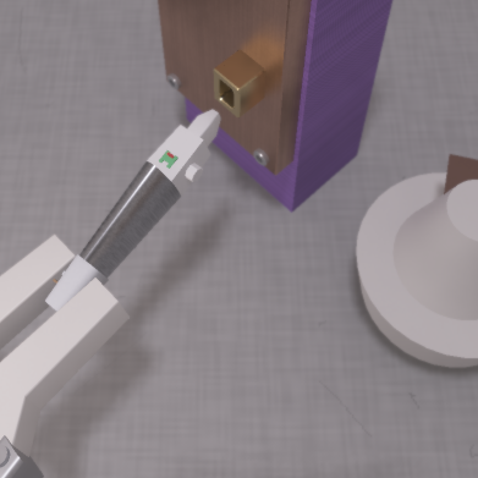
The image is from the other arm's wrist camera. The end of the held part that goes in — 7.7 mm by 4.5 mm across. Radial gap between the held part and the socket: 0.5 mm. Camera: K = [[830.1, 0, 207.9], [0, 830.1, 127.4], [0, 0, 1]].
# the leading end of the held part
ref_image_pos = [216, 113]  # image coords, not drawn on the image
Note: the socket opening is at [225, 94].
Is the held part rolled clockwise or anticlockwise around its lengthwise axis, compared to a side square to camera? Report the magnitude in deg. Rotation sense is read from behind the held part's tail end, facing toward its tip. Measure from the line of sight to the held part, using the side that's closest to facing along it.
25° anticlockwise
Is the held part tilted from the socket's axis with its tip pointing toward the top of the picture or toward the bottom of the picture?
Up
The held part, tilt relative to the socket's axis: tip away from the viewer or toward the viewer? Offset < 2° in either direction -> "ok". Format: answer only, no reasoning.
Toward
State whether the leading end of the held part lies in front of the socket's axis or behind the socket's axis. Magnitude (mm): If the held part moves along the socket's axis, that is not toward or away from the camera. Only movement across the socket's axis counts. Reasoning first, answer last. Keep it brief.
Tip at [216, 113], socket at [225, 94]
Gap along the axis ≈ 7.5 mm
Pushed straight in, it lands at [237, 97]
Its miss has a component of 7.3 px toward the viewer
Scale that way ≈ 1.54 px/mm
Offset = 7.3 / 1.54 = 4.7 mm
Answer: 4.7 mm in front
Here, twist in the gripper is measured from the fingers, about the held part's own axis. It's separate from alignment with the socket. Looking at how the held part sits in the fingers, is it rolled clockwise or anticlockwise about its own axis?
Clockwise
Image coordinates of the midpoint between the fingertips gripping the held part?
[91, 274]
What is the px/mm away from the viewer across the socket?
1.5
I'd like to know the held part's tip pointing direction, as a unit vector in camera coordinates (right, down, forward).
[0.61, -0.76, 0.22]
